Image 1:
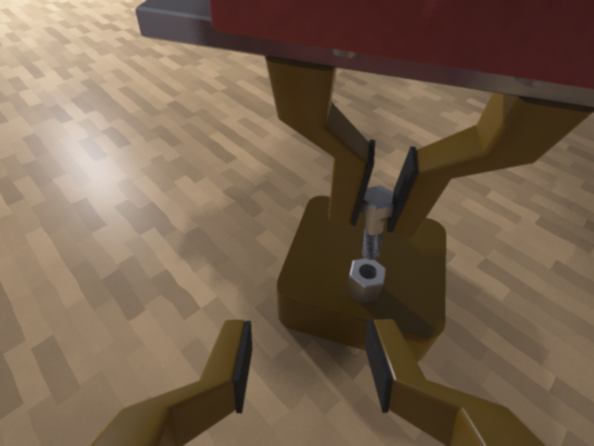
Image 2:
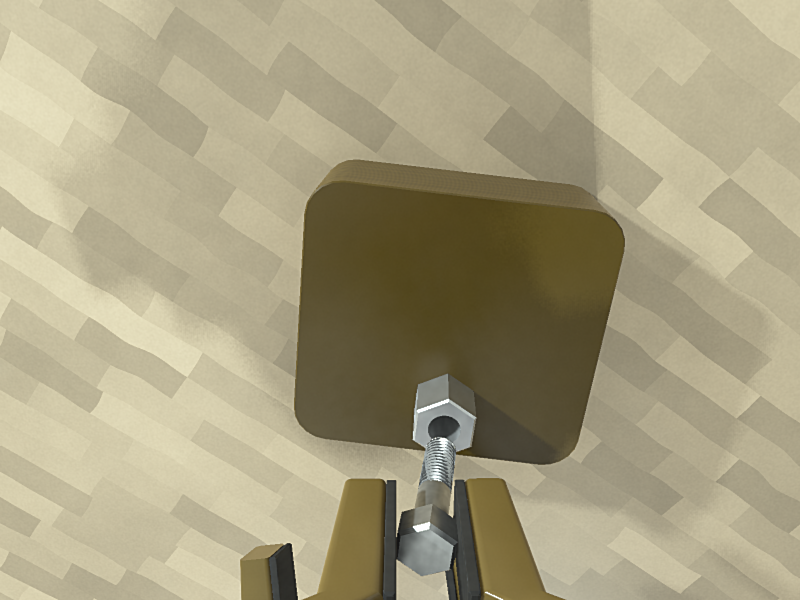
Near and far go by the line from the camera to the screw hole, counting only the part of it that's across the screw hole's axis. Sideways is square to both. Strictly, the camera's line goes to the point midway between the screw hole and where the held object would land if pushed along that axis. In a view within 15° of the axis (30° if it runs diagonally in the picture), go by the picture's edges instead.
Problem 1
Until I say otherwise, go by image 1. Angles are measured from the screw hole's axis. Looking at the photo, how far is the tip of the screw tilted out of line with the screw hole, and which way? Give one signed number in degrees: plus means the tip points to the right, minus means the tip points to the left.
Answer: 5°
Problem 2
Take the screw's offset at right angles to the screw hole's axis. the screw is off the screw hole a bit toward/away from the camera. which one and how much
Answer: away, 1.1 mm
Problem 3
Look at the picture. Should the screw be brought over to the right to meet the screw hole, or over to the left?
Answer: right
